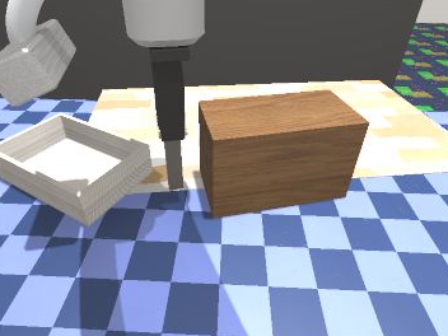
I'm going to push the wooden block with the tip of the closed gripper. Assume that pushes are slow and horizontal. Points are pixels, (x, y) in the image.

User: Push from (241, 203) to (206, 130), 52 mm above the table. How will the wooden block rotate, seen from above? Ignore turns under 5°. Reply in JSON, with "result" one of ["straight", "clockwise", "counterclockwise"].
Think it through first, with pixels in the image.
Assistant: In the image, it goes mostly up.
The center of mass is at (274, 150). Projected to the push's height, it's at (276, 135).
The push's line passes left of the center of mass.
Pushing up, left of the center of mass, turns it clockwise.
Answer: {"result": "clockwise"}
